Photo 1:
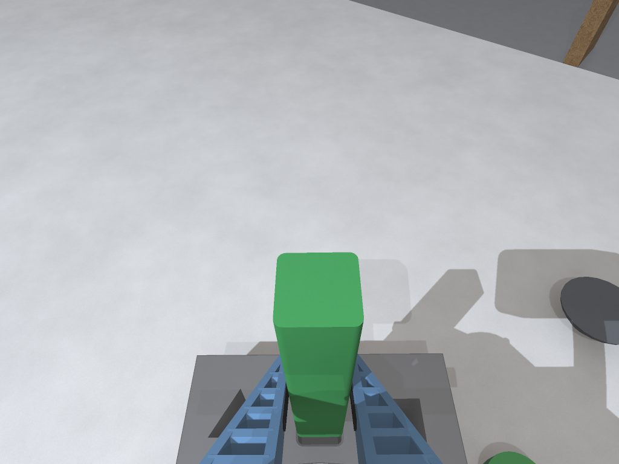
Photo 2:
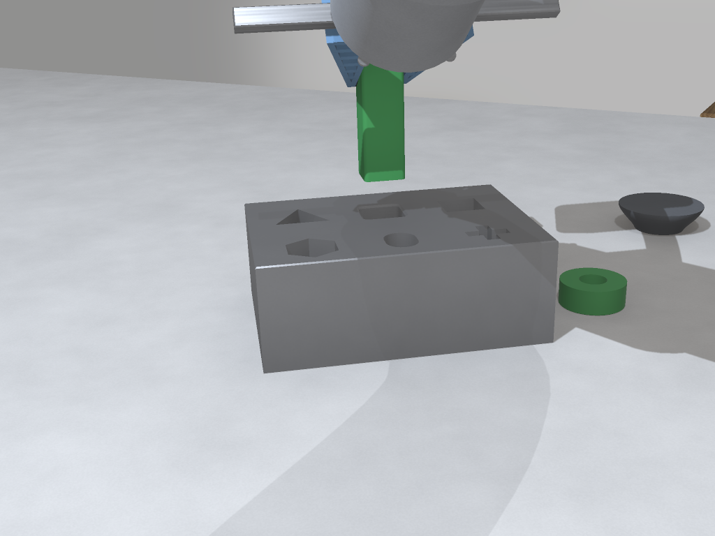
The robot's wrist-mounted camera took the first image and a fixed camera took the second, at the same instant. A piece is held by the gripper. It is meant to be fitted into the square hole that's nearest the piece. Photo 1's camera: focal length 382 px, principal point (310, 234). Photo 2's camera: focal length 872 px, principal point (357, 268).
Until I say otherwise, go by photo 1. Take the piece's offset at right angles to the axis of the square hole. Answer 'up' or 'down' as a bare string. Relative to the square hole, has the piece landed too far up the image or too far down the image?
down

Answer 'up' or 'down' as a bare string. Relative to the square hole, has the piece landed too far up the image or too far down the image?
down

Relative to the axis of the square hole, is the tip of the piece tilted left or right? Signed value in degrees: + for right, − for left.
0

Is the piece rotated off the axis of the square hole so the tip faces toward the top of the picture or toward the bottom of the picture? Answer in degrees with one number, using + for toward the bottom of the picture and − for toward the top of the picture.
0
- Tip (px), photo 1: (319, 412)
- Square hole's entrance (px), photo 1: (319, 420)
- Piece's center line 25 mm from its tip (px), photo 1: (319, 394)
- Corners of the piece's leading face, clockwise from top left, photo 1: (297, 389), (340, 389), (342, 436), (296, 437)
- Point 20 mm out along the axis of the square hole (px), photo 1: (319, 408)
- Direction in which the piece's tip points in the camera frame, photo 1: [0.02, 0.63, 0.77]
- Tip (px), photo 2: (381, 175)
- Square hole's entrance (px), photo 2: (381, 211)
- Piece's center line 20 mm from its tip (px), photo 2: (380, 134)
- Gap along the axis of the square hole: 18 mm
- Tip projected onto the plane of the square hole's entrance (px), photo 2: (382, 212)
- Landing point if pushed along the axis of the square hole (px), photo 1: (319, 422)

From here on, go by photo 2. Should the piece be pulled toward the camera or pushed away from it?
pushed
